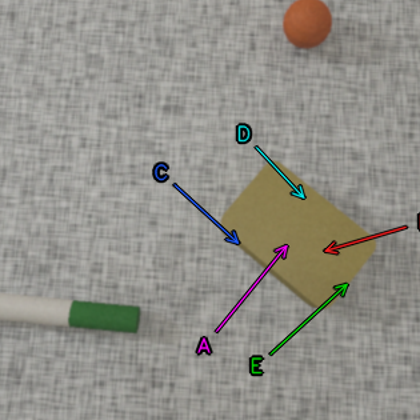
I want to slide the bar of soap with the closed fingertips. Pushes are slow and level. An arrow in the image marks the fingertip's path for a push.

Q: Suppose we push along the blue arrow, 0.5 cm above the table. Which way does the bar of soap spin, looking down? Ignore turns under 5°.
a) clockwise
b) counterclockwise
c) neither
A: b
